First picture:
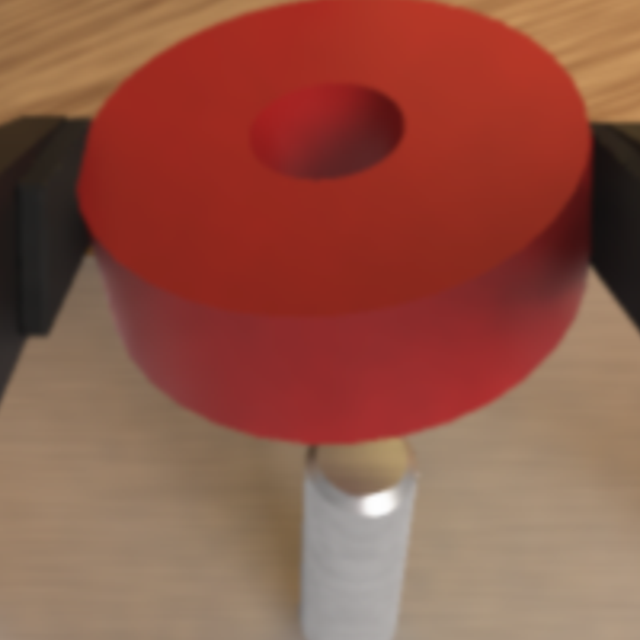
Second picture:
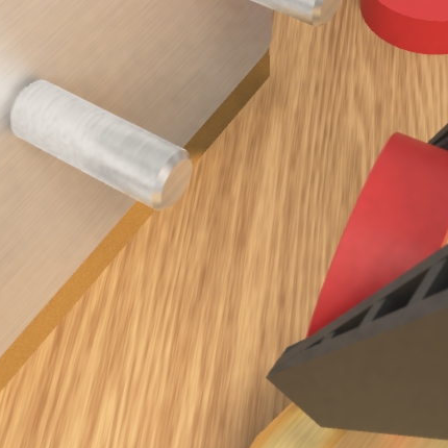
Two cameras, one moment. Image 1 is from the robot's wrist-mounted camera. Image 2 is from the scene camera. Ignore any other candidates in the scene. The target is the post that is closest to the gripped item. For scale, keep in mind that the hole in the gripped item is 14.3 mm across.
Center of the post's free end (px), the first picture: (362, 456)
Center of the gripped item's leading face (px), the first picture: (343, 250)
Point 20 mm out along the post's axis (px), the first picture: (371, 348)
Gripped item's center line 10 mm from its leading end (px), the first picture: (332, 171)
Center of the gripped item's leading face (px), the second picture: (350, 250)
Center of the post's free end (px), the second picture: (176, 183)
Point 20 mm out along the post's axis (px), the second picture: (264, 228)
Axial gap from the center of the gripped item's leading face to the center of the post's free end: 36.1 mm
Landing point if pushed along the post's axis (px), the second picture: (187, 168)
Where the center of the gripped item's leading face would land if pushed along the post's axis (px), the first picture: (330, 461)
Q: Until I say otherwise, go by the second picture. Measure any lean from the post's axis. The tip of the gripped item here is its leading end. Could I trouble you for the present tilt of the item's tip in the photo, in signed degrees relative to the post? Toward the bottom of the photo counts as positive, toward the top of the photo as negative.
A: +4°
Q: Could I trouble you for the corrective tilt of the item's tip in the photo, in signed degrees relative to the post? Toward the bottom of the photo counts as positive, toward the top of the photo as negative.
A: -4°
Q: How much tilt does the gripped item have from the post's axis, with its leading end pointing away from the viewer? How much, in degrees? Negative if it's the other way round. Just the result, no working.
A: -9
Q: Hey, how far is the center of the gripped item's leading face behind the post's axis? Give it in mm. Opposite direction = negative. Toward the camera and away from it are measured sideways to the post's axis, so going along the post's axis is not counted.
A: 1.3
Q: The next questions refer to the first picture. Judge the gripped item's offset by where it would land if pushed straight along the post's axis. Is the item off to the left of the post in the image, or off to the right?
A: It's off to the left.
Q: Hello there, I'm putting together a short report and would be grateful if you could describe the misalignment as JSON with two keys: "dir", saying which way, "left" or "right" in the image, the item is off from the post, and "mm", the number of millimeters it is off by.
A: {"dir": "left", "mm": 3.5}
